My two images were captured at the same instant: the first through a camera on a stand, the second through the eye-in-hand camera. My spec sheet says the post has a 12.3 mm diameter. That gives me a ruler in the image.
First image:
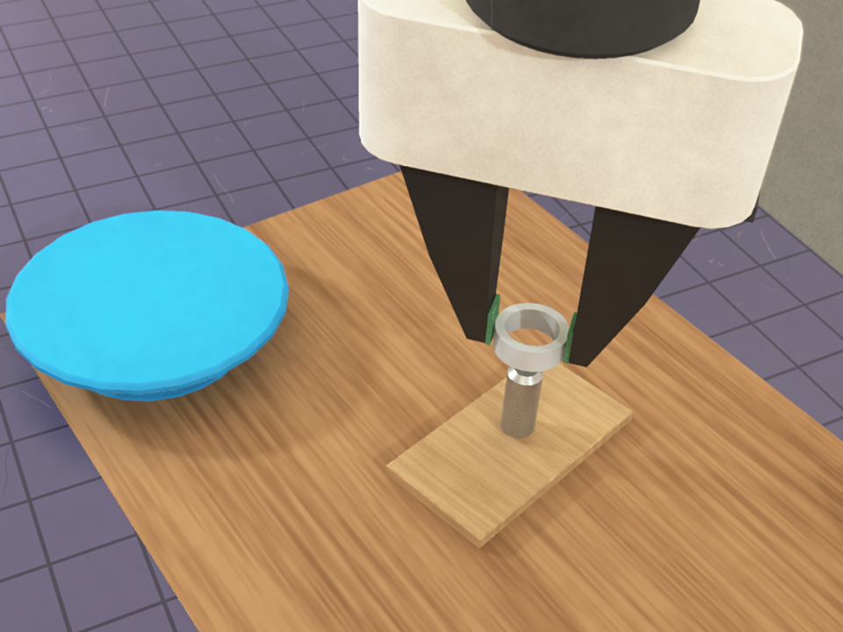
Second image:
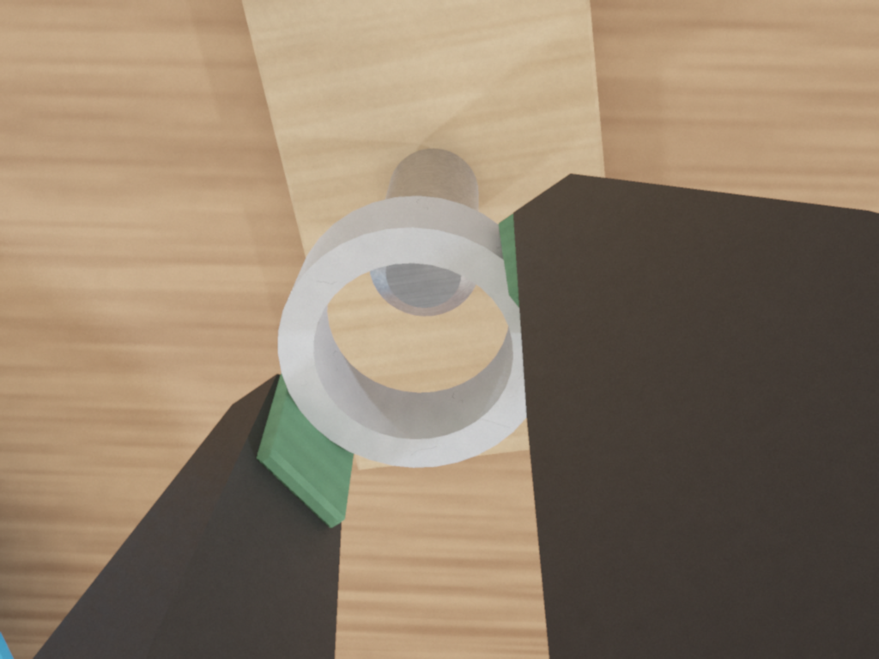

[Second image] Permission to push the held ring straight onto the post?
Yes. It's lined up and straight, so guide it straight on.
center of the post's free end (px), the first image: (526, 368)
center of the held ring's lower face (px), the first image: (529, 346)
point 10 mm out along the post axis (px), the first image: (529, 346)
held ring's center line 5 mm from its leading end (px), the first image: (531, 335)
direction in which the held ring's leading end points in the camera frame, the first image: [-0.05, 0.75, 0.66]
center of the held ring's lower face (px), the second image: (418, 313)
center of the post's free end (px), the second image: (423, 273)
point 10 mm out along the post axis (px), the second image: (418, 313)
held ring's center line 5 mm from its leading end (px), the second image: (415, 336)
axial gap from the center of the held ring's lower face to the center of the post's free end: 10.0 mm
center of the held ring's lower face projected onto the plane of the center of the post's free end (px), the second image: (423, 273)
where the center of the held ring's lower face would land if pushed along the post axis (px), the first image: (526, 368)
